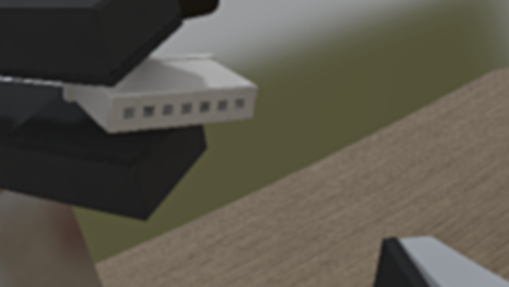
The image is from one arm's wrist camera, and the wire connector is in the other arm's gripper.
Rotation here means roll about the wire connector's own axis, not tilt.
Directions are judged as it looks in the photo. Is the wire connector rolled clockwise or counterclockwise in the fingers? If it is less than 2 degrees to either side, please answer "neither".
Clockwise
